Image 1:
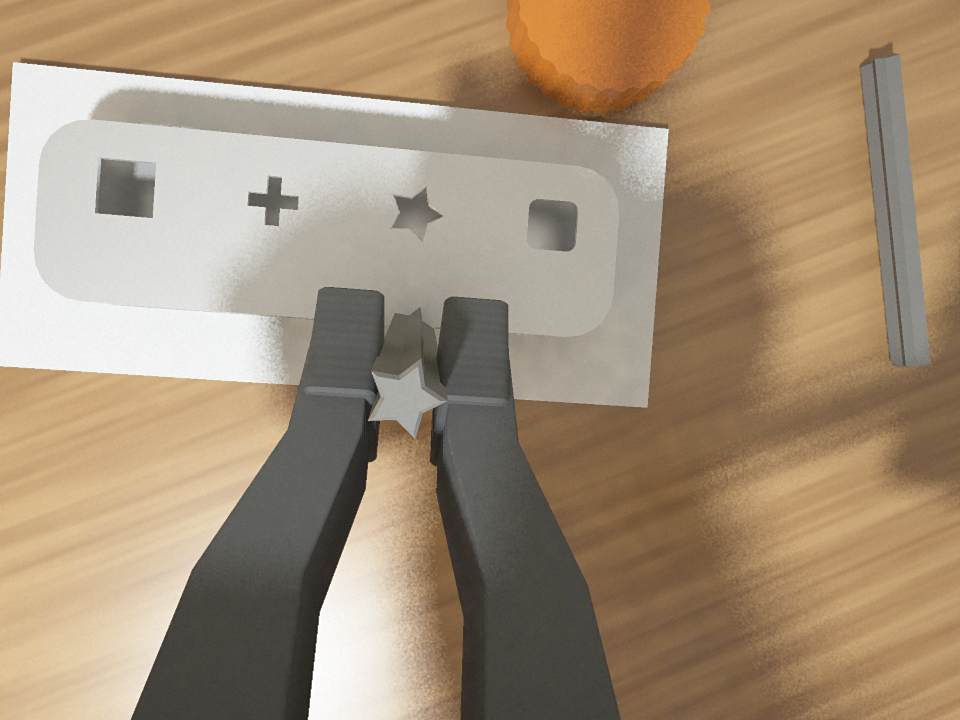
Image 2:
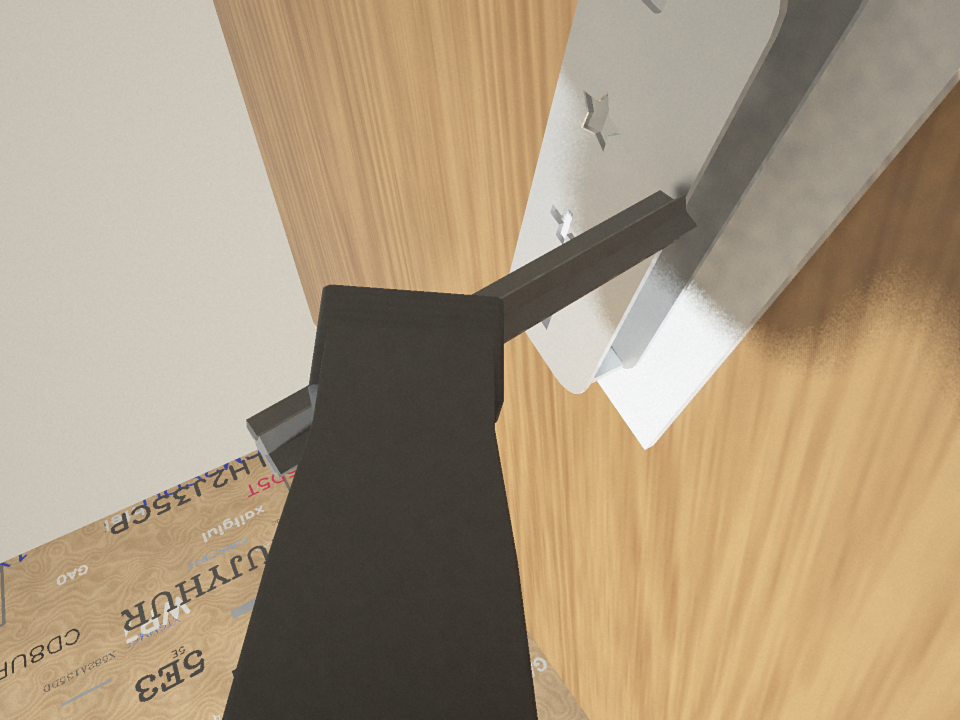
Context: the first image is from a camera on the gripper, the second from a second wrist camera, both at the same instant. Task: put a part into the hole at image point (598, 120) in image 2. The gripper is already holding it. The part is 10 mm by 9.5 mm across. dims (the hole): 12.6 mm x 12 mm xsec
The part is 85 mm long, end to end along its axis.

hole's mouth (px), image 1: (415, 213)
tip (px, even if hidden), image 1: (412, 327)
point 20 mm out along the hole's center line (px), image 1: (415, 196)
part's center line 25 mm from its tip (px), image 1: (410, 339)
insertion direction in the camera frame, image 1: [-0.09, -0.02, 1.00]
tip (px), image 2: (677, 212)
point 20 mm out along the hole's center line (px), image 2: (514, 149)
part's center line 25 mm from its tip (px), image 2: (576, 270)
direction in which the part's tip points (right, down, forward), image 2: [0.80, -0.48, 0.36]
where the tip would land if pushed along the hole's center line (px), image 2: (680, 211)
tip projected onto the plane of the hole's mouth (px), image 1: (412, 327)

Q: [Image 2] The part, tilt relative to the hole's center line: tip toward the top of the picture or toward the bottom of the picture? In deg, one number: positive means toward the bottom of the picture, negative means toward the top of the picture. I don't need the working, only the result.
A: -6

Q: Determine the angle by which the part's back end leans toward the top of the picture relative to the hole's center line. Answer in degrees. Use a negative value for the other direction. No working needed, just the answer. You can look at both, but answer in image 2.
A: -6

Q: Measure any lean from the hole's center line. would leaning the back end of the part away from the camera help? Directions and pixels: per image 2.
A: yes

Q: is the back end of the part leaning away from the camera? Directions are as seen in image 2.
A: no

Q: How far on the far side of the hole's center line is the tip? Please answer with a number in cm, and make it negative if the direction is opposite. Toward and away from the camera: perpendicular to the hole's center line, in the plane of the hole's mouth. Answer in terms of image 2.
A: -1.58

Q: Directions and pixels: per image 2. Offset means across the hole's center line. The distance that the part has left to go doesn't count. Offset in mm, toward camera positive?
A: 15.8 mm

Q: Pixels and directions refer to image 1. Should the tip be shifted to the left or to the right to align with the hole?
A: right

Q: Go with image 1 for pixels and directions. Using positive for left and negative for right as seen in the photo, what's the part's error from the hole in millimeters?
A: +0.9 mm
